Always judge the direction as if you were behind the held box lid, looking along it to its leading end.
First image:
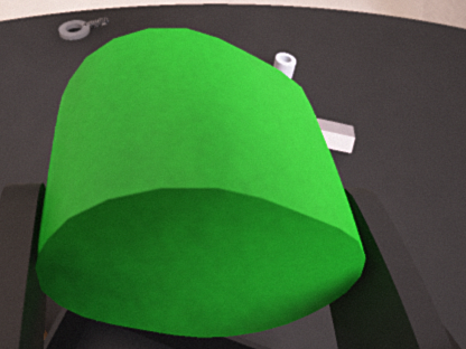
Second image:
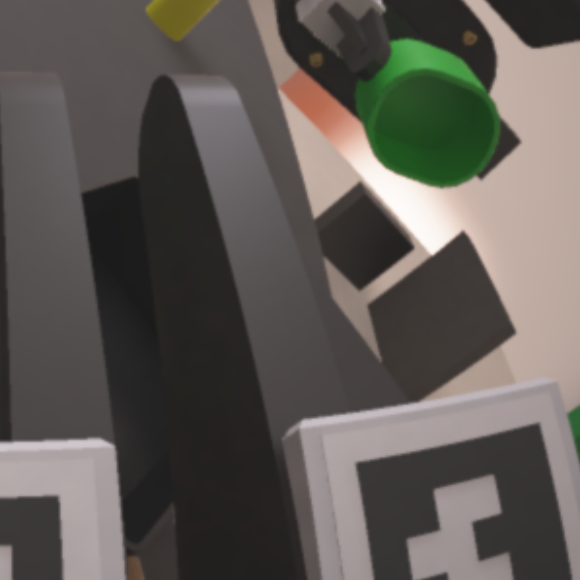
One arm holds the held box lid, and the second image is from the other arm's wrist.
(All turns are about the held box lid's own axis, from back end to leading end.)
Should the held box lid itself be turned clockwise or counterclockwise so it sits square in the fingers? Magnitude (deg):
22.7° counterclockwise

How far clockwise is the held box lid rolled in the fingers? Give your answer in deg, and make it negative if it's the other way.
22.7
